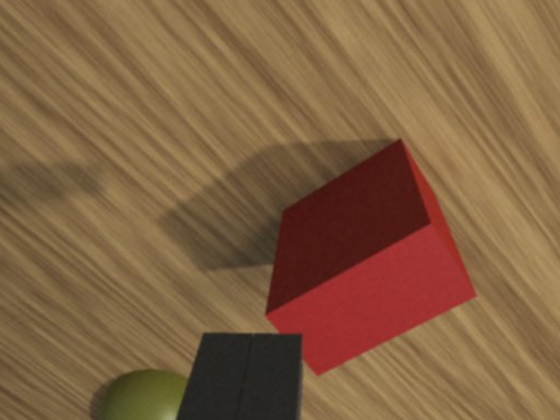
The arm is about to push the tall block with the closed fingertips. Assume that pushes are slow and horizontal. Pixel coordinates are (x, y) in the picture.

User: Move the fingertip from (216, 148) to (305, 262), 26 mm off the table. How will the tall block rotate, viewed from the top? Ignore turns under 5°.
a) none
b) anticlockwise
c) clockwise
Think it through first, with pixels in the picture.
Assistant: In the picture, it goes mostly down.
The center of mass is at (362, 245). Projected to the push's height, it's at (361, 233).
The push's line passes left of the center of mass.
Pushing down, left of the center of mass, turns it counterclockwise.
Answer: b
